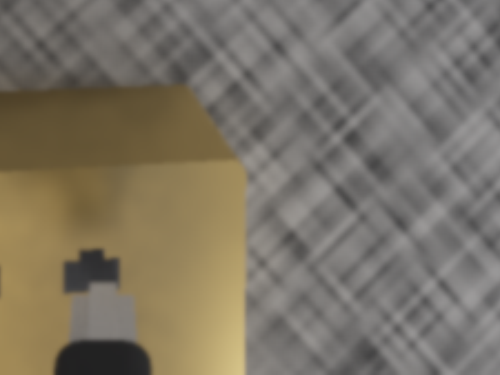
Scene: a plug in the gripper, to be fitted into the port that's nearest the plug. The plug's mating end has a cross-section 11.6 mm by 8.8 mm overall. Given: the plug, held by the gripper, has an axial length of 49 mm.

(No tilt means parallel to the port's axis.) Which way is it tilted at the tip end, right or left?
right
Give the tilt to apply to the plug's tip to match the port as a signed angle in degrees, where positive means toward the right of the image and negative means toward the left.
-7°
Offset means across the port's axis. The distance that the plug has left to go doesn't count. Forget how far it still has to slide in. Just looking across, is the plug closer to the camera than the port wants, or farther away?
closer
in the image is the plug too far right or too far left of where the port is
too far right
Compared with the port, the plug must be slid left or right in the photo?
Left
